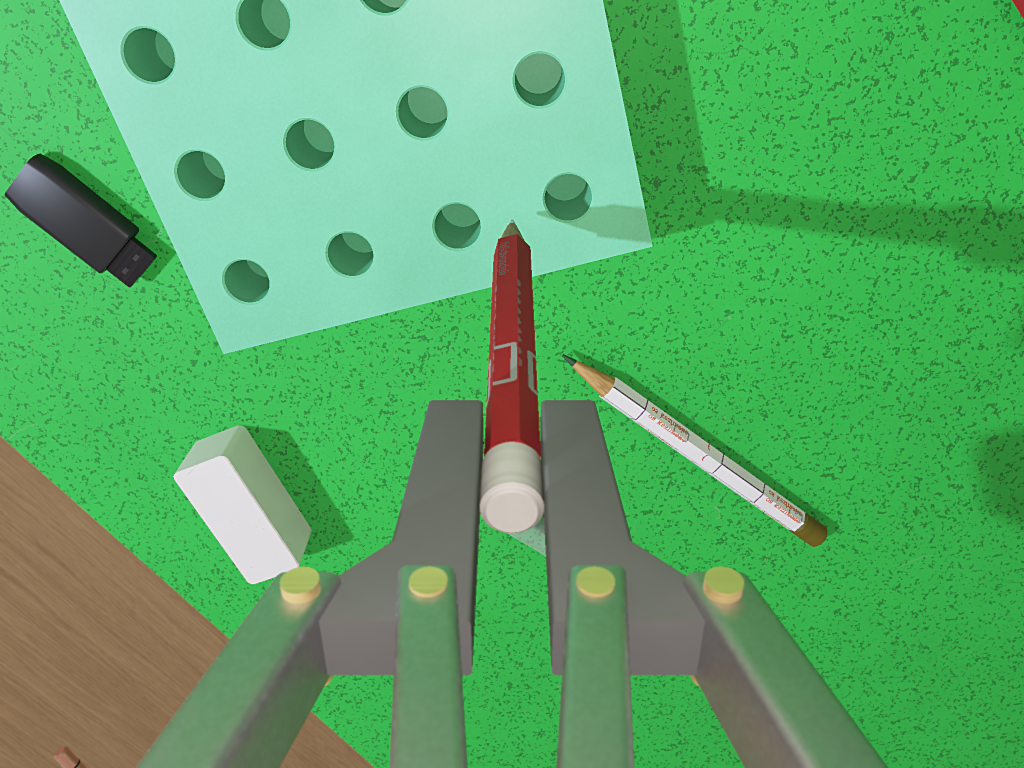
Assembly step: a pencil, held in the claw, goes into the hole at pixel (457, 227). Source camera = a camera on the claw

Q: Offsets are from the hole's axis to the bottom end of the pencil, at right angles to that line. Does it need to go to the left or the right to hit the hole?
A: left
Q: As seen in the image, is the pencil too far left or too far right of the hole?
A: Too far right
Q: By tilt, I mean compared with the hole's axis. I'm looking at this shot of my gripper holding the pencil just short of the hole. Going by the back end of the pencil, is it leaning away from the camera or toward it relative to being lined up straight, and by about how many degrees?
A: Away from the camera, 3.6°
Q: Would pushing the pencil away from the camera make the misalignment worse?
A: No
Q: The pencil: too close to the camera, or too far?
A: Too close
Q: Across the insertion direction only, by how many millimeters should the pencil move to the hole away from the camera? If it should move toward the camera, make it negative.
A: +6.6 mm
